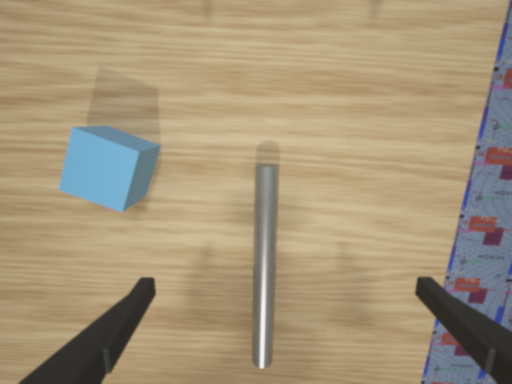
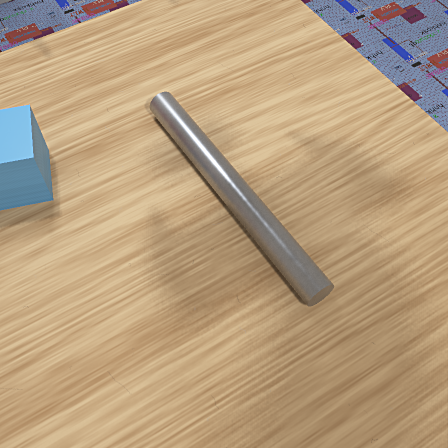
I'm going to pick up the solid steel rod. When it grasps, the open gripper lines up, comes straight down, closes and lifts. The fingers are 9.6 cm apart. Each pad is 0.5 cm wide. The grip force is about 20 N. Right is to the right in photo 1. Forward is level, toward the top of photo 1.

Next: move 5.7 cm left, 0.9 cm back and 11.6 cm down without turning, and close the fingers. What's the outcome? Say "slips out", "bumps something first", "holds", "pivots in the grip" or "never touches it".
bumps something first
